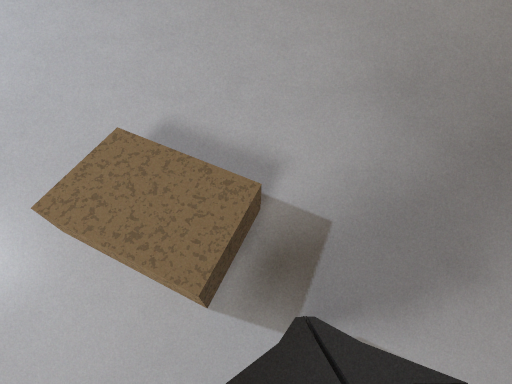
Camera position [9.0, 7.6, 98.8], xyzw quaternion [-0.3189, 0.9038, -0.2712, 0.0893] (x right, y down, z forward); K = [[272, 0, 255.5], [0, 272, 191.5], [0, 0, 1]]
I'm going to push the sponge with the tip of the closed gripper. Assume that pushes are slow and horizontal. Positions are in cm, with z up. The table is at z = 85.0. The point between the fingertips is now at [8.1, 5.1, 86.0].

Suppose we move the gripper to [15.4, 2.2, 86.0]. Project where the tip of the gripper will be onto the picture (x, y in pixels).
[223, 194]

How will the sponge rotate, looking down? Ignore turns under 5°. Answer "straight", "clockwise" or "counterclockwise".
counterclockwise
